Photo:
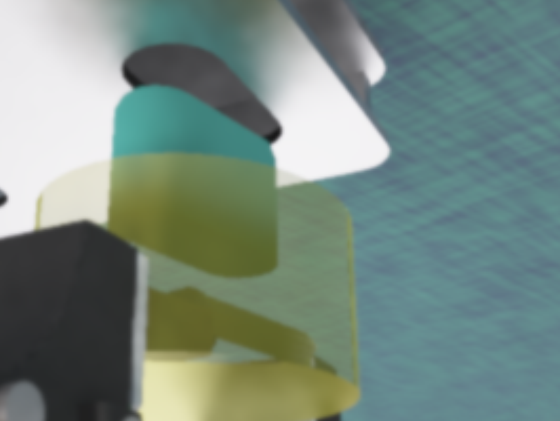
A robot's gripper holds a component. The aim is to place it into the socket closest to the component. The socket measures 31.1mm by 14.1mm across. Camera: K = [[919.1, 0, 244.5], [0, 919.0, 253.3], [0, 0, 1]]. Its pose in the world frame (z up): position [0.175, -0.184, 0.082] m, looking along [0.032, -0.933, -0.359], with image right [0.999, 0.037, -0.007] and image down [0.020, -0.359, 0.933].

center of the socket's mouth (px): (206, 104)
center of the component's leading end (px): (199, 129)
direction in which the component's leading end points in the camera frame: [0.00, -0.93, 0.36]
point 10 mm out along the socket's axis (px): (205, 169)
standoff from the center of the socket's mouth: 2.8 mm
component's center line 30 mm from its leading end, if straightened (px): (193, 337)
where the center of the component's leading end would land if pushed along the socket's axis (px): (199, 112)
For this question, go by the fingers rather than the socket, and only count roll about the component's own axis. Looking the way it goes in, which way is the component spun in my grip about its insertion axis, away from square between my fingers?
Counterclockwise
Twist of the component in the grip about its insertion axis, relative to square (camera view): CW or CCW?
CCW
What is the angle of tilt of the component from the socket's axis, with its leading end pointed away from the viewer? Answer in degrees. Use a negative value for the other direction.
0
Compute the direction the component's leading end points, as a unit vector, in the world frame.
[-0.01, 0.00, -1.00]
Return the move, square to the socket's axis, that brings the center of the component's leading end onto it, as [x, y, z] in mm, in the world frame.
[1.0, 2.4, 0.0]
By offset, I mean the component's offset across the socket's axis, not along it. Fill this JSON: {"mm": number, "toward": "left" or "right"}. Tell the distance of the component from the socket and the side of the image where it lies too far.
{"mm": 0.9, "toward": "left"}
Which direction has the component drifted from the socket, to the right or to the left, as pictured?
It has drifted to the left.
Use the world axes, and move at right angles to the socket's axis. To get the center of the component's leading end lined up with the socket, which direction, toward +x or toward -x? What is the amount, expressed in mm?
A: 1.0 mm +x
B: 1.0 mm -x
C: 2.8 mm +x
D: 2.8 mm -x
A
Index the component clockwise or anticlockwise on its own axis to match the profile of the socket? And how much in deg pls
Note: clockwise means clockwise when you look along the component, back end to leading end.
clockwise, 13 degrees
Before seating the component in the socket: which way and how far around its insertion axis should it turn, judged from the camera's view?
clockwise 13°
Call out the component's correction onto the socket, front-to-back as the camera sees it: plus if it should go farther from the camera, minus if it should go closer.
-2.4 mm
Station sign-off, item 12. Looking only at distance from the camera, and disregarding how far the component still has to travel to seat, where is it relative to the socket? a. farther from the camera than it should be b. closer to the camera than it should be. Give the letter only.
a
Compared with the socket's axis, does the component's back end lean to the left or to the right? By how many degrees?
0 degrees
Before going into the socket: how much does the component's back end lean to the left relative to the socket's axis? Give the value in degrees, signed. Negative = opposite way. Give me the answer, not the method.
0
